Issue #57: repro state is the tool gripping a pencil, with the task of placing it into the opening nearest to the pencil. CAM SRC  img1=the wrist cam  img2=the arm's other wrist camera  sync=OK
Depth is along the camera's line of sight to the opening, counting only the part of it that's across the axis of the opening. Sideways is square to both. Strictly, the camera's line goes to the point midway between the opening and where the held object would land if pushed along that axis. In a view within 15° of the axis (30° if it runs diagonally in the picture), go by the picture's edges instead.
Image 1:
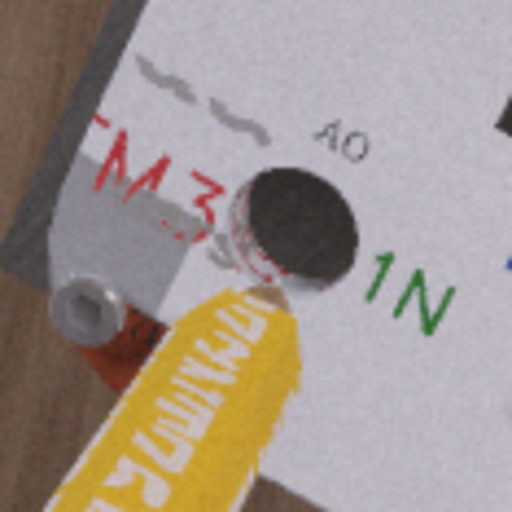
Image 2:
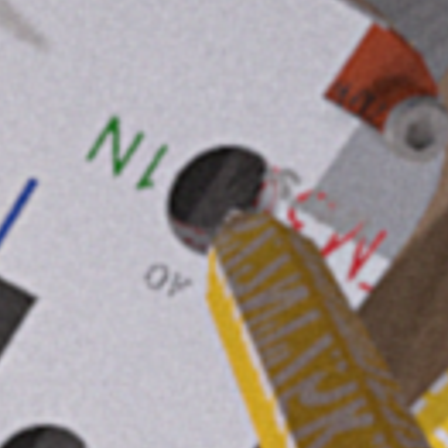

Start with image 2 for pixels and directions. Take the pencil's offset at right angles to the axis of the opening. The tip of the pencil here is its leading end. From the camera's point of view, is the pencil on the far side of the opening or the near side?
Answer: The near side

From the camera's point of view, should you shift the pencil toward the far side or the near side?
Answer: The far side

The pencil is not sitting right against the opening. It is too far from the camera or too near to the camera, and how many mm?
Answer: Too near to the camera, by 2.1 mm.

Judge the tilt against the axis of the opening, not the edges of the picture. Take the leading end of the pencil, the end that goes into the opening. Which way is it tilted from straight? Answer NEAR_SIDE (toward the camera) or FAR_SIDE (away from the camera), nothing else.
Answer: FAR_SIDE

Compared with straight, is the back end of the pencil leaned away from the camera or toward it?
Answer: Toward the camera

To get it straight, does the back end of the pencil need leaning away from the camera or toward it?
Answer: Away from the camera
